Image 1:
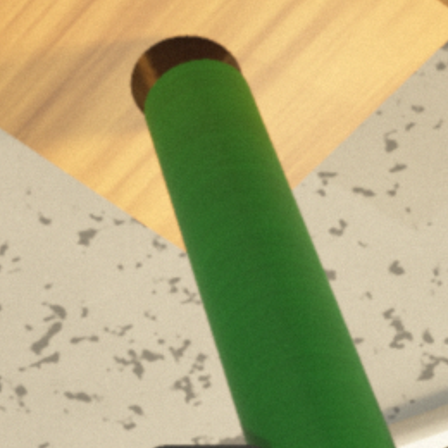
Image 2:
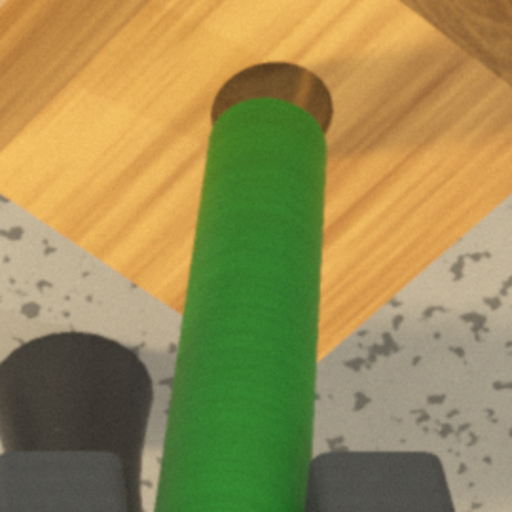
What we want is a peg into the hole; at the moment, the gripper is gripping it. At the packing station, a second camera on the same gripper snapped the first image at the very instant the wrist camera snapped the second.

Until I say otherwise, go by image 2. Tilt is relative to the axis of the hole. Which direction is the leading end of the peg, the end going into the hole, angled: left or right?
right
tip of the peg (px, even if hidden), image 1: x=195, y=99
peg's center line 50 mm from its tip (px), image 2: x=234, y=485
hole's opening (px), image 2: x=271, y=113
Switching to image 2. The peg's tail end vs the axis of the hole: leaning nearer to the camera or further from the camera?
nearer
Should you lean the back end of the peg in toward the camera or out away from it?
away
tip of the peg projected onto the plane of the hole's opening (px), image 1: x=194, y=78
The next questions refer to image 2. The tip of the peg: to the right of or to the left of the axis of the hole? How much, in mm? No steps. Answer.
left, 1 mm
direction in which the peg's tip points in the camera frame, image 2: [0.17, -0.45, 0.87]
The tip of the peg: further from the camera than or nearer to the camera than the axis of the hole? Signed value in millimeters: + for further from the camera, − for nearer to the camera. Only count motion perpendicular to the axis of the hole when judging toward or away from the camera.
0
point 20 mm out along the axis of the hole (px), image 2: x=299, y=234
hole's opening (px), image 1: x=186, y=83
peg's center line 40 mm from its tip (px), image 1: x=286, y=353
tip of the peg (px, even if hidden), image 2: x=268, y=141
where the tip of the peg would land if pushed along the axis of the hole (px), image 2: x=263, y=118
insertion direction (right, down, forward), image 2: [0.00, -0.49, 0.87]
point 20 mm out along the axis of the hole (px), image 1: x=191, y=191
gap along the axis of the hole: 4 mm
